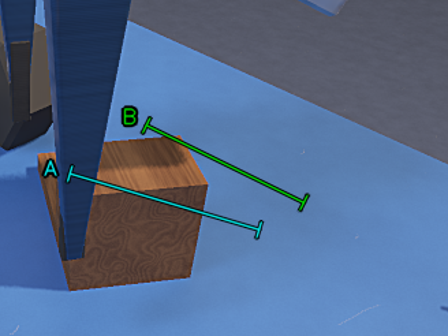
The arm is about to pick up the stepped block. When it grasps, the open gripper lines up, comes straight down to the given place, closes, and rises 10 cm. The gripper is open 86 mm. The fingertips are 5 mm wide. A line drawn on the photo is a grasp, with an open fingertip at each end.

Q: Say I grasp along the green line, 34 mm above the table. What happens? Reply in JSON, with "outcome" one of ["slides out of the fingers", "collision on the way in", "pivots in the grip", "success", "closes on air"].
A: {"outcome": "closes on air"}
